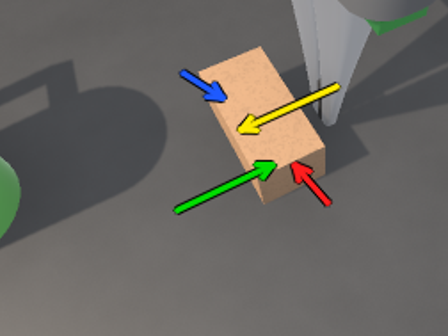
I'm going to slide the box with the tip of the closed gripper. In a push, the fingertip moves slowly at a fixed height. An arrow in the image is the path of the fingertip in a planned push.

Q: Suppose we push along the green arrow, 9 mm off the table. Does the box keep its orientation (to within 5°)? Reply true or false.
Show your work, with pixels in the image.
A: The push goes from (177, 210) to (272, 165).
In the image, it goes mostly right.
The center of mass is at (262, 123). Projected to the push's height, it's at (263, 129).
The push's line passes below the center of mass.
Pushing right, below the center of mass, turns it counterclockwise.
Answer: false
